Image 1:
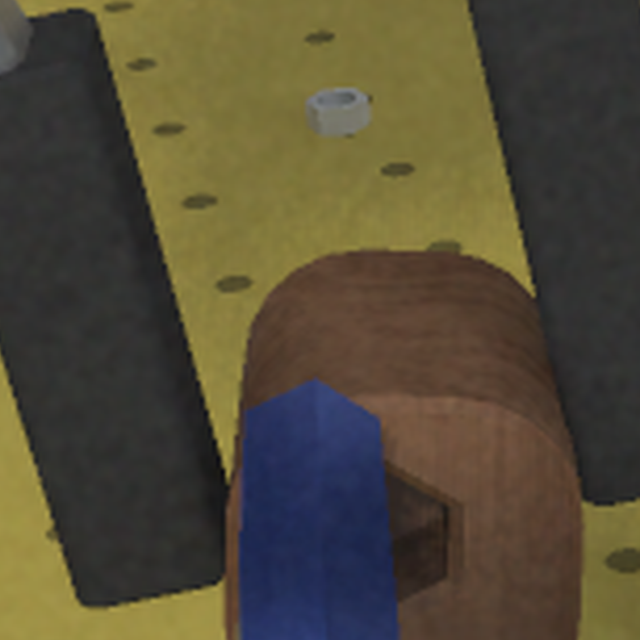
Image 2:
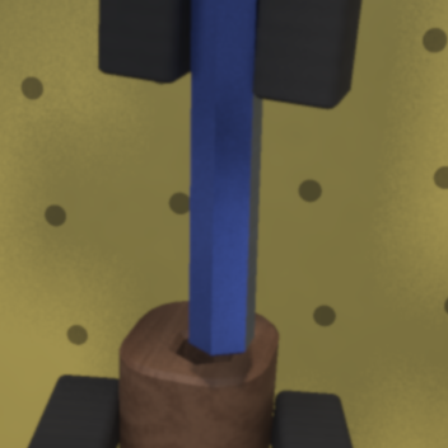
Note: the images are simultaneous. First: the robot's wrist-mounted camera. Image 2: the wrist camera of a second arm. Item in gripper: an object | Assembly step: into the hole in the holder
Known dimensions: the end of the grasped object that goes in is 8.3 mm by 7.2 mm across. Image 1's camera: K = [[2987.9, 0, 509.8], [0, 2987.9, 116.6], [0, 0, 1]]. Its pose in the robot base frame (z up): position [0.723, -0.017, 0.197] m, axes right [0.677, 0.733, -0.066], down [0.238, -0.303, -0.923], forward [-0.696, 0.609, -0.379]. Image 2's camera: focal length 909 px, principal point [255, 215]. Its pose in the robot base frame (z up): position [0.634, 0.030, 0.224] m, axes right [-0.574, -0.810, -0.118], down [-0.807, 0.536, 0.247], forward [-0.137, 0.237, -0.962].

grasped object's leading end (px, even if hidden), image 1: [309, 446]
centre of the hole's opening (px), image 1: [382, 547]
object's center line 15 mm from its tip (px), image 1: [313, 565]
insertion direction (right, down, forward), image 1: [-0.05, -0.26, 0.96]
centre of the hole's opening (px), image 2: [206, 345]
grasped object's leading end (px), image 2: [221, 342]
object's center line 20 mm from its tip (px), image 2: [225, 189]
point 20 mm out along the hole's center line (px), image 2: [212, 207]
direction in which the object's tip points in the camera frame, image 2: [-0.03, 0.94, 0.34]
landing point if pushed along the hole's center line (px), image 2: [219, 382]
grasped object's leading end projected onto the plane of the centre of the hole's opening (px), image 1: [311, 409]
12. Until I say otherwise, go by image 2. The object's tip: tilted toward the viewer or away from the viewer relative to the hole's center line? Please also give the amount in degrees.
2° toward
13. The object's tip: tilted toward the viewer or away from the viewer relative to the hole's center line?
toward
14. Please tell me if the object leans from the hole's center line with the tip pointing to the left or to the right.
right
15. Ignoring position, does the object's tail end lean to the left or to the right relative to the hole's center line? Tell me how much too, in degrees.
2° left
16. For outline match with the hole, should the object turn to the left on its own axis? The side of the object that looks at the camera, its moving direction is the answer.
no
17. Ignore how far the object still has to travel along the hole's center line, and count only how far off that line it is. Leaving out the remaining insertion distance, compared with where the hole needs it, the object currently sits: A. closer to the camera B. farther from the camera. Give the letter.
A
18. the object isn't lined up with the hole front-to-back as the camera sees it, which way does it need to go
back, away from the camera
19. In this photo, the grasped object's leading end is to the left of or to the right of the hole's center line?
right
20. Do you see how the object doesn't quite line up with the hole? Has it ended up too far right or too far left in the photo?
It's ended up too far right.
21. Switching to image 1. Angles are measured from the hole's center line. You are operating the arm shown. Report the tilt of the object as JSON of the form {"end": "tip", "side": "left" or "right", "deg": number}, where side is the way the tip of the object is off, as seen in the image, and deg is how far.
{"end": "tip", "side": "left", "deg": 2}
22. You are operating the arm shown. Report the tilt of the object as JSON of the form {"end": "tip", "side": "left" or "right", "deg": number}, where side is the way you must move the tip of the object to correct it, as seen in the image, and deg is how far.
{"end": "tip", "side": "right", "deg": 2}
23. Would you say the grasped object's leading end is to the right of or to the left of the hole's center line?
left
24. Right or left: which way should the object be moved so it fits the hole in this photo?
right
